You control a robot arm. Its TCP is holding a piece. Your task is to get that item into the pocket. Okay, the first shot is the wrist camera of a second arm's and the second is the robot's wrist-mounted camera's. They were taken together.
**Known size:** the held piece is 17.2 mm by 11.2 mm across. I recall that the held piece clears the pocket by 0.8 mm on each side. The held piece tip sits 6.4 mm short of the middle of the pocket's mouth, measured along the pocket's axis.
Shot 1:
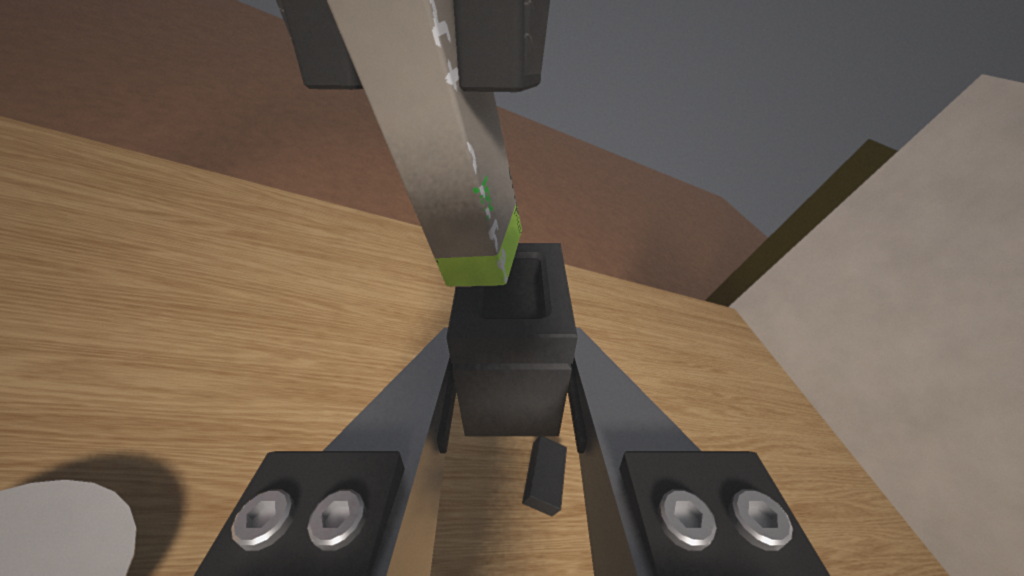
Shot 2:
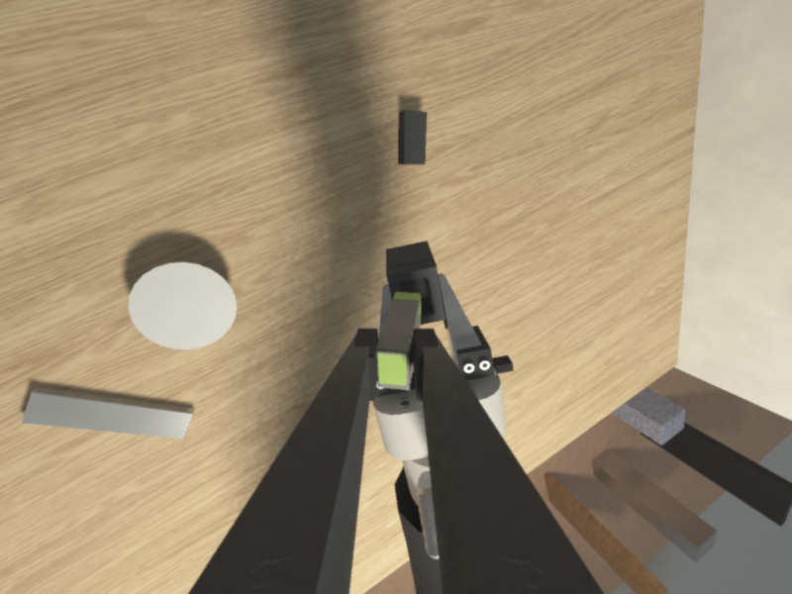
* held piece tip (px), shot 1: (487, 258)
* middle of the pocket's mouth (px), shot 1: (512, 281)
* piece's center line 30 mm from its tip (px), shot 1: (435, 84)
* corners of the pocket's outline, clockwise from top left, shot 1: (483, 254), (540, 254), (547, 314), (476, 314)
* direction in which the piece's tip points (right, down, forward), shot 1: [0.19, 0.74, 0.64]
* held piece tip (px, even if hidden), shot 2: (408, 308)
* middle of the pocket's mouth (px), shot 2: (417, 299)
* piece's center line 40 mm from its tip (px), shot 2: (393, 366)
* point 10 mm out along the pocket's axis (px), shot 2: (419, 309)
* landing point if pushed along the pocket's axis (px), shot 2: (407, 302)
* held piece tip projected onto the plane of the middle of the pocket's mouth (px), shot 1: (488, 284)

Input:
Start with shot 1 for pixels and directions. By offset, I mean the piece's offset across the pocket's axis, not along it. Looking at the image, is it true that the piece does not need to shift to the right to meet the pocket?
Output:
No

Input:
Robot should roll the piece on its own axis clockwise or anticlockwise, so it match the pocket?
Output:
anticlockwise

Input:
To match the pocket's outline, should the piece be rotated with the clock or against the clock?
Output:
against

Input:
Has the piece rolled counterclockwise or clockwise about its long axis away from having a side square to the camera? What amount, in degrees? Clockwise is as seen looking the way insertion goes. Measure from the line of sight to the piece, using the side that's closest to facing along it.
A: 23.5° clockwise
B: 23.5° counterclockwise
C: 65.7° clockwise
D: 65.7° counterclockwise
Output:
A

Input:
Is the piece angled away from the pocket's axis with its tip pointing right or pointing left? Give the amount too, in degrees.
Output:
right, 11.0°

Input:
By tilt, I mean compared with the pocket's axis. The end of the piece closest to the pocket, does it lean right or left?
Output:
It leans right.

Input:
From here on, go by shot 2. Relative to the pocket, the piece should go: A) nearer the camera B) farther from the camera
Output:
A

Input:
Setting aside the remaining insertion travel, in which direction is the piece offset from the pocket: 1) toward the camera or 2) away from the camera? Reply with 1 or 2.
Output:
2
